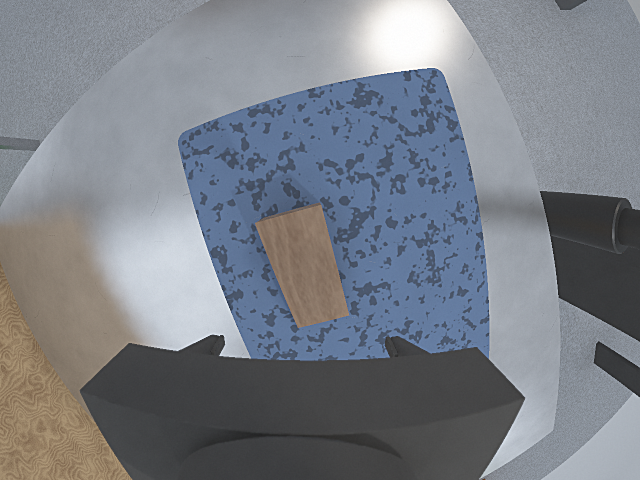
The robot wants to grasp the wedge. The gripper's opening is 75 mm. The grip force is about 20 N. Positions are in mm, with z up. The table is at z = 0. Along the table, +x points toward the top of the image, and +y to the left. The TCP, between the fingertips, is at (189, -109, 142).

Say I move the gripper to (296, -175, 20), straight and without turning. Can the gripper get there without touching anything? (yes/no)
yes
